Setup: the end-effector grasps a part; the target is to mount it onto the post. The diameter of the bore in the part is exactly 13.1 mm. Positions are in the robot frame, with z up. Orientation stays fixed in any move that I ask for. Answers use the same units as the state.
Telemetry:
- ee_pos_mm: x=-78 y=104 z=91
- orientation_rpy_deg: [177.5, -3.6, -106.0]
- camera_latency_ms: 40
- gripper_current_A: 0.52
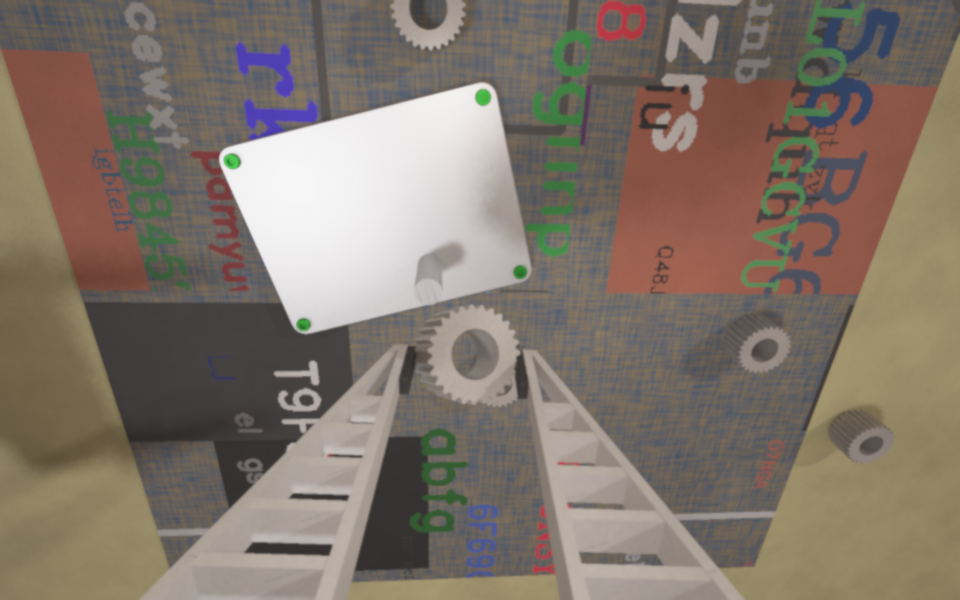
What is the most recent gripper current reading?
0.52 A

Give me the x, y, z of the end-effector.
x=-78 y=104 z=91
